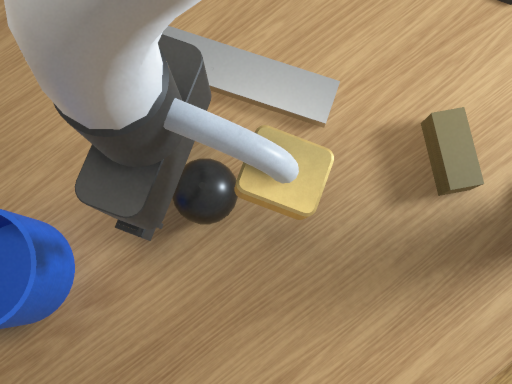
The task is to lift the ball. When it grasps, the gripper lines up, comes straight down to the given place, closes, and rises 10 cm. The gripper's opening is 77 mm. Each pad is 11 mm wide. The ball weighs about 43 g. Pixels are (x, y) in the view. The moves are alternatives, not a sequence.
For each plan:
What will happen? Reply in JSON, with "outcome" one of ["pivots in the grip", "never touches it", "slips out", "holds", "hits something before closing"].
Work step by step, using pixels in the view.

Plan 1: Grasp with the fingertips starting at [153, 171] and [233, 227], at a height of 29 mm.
Way in: clear.
The fingers overlap it by 22 mm from their tips.
Width at the pads: 48 mm
Once gripped, the pads press on it about 20° from head-on.
Weight: about 43 g
Center of mass: [205, 191], 10 mm horizontally from the middle of where it's gripped
The pads can hold that.
Answer: {"outcome": "holds"}

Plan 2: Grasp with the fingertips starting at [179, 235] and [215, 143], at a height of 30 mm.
Way in: clear.
The fingers overlap it by 21 mm from their tips.
Width at the pads: 49 mm
Once gripped, the pads press on it about 10° from head-on.
Weight: about 43 g
Center of mass: [205, 191], 5 mm horizontally from the middle of where it's gripped
The pads can hold that.
Answer: {"outcome": "holds"}

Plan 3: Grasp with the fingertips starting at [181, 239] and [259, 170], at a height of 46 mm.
Way in: clear.
The fingers overlap it by 2 mm from their tips.
They meet a corner or a slope.
That's too steep for friction to hold.
Answer: {"outcome": "slips out"}

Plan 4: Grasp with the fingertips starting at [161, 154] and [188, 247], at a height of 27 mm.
Way in: clear.
The fingers overlap it by 16 mm from their tips.
They meet a corner or a slope.
That's too steep for friction to hold.
Answer: {"outcome": "slips out"}

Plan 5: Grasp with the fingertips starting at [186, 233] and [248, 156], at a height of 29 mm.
Way in: clear.
The fingers overlap it by 22 mm from their tips.
Width at the pads: 49 mm
Once gripped, the pads press on it about 20° from head-on.
Weight: about 43 g
Center of mass: [205, 191], 10 mm horizontally from the middle of where it's gripped
The pads can hold that.
Answer: {"outcome": "holds"}

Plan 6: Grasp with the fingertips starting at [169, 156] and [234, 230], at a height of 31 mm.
Way in: clear.
The fingers overlap it by 21 mm from their tips.
Width at the pads: 49 mm
Once gripped, the pads press on it about 10° from head-on.
Weight: about 43 g
Center of mass: [205, 191], 3 mm horizontally from the middle of where it's gripped
The pads can hold that.
Answer: {"outcome": "holds"}
